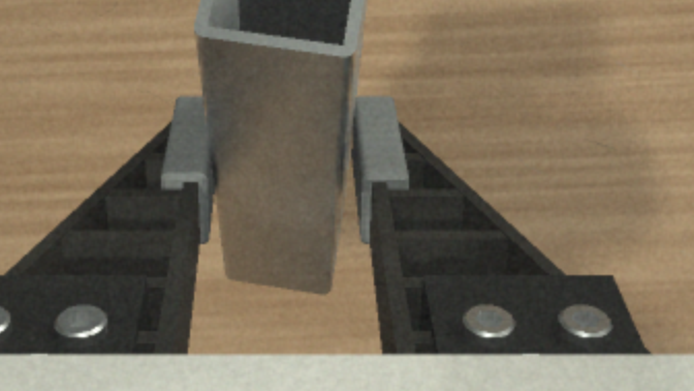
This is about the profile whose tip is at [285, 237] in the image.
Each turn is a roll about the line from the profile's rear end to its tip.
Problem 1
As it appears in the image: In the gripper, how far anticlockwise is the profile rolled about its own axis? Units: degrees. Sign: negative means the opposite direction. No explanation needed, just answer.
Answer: -9.6

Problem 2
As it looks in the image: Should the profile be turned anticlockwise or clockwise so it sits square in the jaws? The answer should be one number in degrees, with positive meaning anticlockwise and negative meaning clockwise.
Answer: 9.6

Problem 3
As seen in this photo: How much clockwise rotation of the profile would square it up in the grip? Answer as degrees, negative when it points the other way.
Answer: -9.6

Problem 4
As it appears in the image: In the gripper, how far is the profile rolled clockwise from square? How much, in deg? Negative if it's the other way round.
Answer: 9.6
